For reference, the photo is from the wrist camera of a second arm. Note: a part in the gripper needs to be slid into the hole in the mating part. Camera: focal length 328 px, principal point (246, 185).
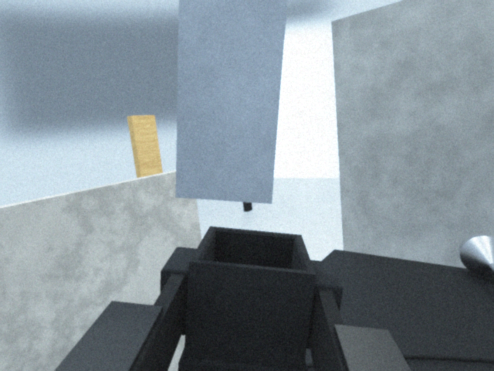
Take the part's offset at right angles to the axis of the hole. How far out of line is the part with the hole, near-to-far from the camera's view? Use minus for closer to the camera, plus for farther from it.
-5 mm

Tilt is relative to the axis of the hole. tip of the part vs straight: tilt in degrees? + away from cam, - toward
+2°

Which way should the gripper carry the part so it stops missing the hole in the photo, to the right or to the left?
It should carry it to the right.
